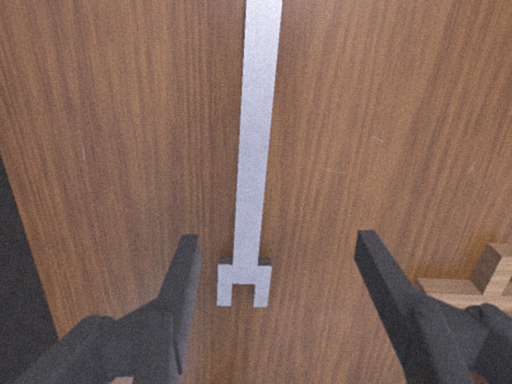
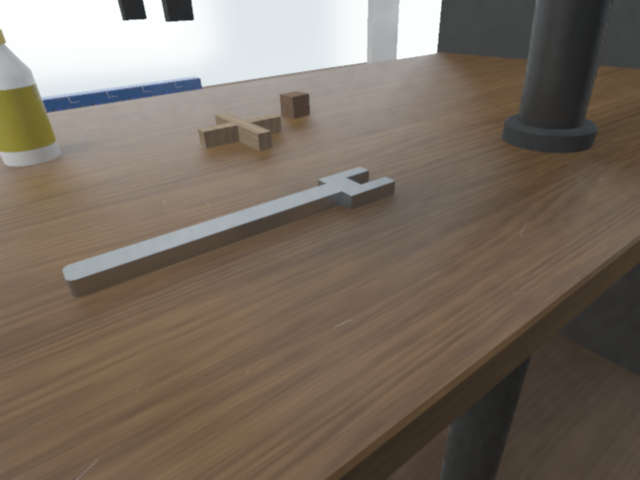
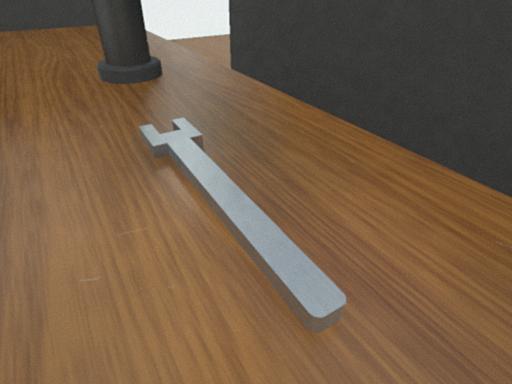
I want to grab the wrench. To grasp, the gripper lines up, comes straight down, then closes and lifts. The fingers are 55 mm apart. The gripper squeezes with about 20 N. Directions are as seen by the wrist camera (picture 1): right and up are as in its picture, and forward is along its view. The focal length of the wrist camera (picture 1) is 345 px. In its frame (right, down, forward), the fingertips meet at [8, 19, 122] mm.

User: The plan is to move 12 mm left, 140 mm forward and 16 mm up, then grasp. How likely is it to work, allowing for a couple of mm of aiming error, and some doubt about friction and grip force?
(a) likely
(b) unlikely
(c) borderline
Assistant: a

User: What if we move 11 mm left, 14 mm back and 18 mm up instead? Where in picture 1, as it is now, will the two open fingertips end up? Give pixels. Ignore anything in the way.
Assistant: [156, 198] and [332, 194]

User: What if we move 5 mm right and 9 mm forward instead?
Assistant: [216, 245] and [361, 241]

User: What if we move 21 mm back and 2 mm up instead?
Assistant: [188, 253] and [375, 249]

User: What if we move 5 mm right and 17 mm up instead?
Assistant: [215, 201] and [371, 198]

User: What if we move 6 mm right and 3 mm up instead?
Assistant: [218, 241] and [373, 237]

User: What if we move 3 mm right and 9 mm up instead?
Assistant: [208, 222] and [363, 218]

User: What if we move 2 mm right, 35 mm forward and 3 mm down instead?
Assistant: [216, 242] and [337, 238]

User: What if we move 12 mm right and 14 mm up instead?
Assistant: [233, 208] and [388, 205]
